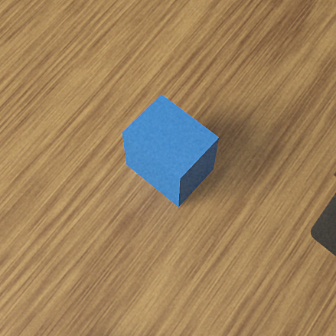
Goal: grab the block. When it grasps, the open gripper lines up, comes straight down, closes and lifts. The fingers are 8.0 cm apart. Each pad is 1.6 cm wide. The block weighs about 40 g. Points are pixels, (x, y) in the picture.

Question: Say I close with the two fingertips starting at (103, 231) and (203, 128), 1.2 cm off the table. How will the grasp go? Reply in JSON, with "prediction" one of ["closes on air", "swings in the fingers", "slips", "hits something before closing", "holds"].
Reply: {"prediction": "holds"}
